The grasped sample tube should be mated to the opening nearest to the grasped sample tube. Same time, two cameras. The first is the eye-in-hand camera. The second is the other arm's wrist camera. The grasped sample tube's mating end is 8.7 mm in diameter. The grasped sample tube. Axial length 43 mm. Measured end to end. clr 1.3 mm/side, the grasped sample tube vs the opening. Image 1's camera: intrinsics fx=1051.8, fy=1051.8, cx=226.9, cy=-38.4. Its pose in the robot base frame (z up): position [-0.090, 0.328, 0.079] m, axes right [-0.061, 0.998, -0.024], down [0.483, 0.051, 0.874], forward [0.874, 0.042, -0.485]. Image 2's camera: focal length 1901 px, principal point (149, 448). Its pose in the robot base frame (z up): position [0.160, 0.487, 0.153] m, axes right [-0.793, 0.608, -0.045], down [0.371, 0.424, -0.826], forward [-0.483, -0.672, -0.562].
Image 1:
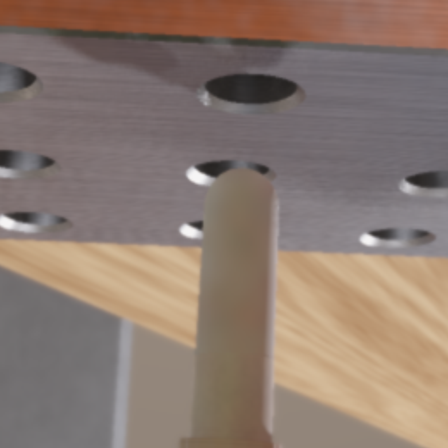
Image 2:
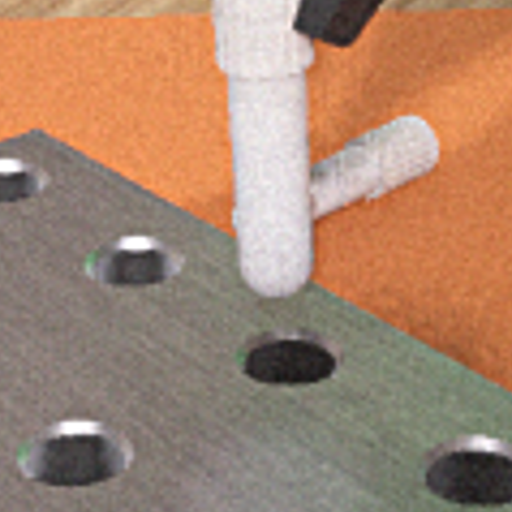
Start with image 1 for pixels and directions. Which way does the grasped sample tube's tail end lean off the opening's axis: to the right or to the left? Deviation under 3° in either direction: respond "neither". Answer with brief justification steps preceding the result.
Leading end at (243, 170)
20 mm back along its center line: (234, 347)
If it were straight, that would be at (240, 346)
The difference has a component of 5.4 px to the left
At about 9.07 px/mm, that's 5.4 / 9.07 = 0.6 mm
Its tail end leans asin(0.6 / 20) = 2° that way, so its leading end points to the right
Answer: neither

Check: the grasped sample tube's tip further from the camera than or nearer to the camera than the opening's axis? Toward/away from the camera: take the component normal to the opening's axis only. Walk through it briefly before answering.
Image 1: leading end at (243, 170), opening at (251, 95)
Image 2: leading end at (277, 292), opening at (289, 356)
Let g be the gap along the axis, d the offset away from image 1's camera, and s the offset to the right in image 1
s ≈ -0.8 mm
In image 1 it looks 8.9 mm out along the axis: 0.93 g + 0.37 d = 8.9
In image 2 it looks 7.6 mm out along the axis: 0.85 g - 0.37 d - 0.37 s = 7.6
Solving: g = 9.1 mm, d = 1.2 mm
Answer: Further
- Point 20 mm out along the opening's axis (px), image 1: (248, 260)
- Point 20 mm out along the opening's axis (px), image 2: (289, 209)
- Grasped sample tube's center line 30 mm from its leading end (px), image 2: (265, 55)
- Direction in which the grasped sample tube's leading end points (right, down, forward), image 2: [0.08, 0.83, 0.56]
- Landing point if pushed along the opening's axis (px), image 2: (278, 357)
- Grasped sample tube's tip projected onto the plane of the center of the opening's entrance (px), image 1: (244, 98)
